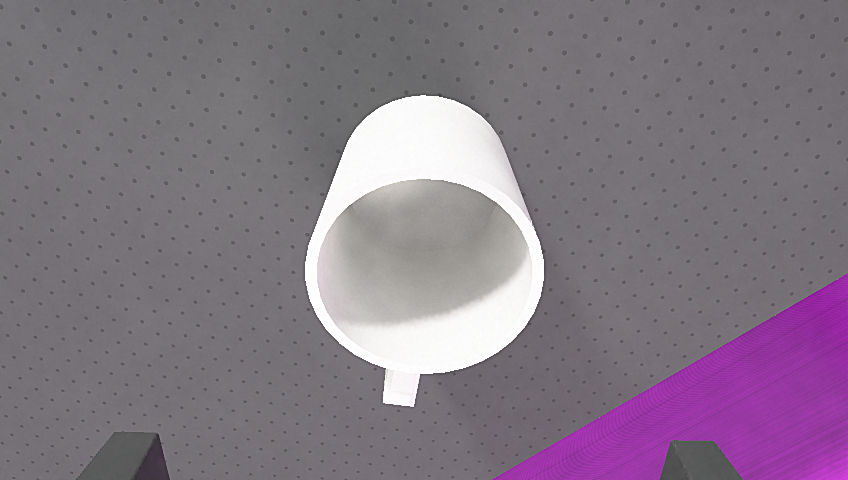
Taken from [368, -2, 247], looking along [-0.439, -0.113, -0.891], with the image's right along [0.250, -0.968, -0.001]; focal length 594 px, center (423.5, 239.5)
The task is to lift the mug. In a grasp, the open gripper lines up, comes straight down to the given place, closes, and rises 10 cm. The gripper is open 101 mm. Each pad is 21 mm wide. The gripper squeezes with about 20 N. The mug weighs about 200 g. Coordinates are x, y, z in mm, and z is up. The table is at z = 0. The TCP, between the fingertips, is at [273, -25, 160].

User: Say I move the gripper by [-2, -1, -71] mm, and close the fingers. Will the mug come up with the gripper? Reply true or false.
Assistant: false

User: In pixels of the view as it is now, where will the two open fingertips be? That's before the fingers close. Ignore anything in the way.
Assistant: [257, 292] and [579, 298]
